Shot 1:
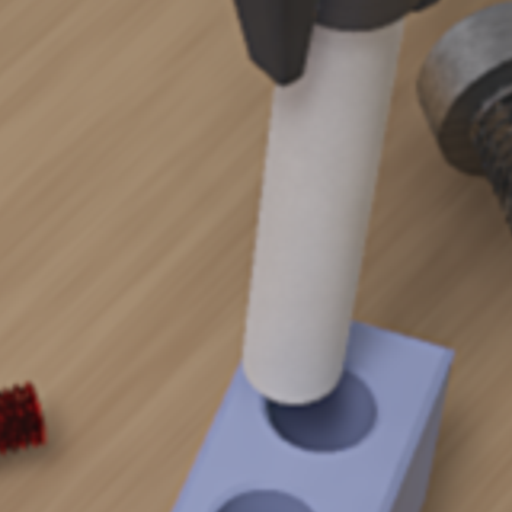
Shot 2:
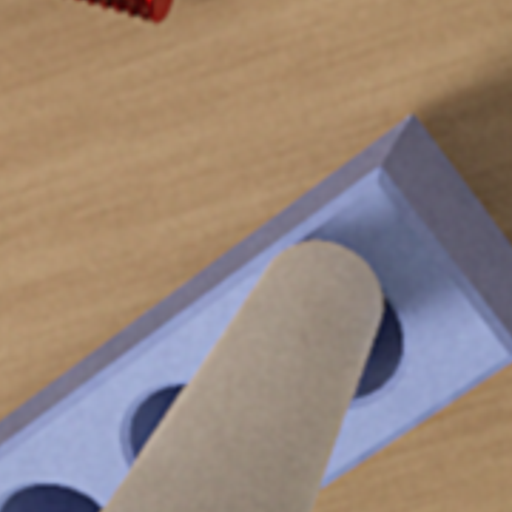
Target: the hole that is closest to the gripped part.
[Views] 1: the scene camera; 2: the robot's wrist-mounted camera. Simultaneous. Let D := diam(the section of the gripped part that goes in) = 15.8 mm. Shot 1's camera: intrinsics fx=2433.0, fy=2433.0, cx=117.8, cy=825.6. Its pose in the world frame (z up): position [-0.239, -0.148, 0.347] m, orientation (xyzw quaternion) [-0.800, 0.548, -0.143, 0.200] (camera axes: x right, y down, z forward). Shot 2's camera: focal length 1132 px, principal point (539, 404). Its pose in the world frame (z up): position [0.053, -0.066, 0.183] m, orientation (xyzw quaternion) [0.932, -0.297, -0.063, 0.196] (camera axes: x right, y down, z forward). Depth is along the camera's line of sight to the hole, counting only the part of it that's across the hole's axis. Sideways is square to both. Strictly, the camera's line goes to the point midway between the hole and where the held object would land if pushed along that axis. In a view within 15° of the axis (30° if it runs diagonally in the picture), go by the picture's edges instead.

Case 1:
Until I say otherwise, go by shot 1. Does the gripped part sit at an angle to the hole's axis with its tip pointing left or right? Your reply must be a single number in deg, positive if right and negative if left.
-1

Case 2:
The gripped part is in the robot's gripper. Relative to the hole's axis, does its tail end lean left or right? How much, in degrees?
right, 1°

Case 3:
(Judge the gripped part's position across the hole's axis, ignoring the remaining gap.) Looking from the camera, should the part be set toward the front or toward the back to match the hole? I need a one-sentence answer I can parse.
It should be set toward the front.

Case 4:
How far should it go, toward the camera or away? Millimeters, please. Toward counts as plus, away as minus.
+4.8 mm

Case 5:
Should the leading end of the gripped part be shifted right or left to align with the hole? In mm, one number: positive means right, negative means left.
5.5

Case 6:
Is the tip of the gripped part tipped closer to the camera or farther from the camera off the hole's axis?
farther

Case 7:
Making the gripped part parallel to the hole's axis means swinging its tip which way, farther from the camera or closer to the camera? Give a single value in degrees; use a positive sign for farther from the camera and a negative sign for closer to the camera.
-2
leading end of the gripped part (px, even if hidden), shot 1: (291, 366)
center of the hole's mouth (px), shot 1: (322, 404)
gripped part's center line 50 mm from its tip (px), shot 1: (324, 146)
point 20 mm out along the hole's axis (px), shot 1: (333, 320)
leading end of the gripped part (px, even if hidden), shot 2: (322, 297)
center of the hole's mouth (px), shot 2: (337, 342)
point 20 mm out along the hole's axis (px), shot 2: (309, 402)
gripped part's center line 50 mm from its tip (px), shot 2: (222, 495)
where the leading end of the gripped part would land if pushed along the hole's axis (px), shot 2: (326, 290)
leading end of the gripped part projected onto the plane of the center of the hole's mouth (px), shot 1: (290, 376)
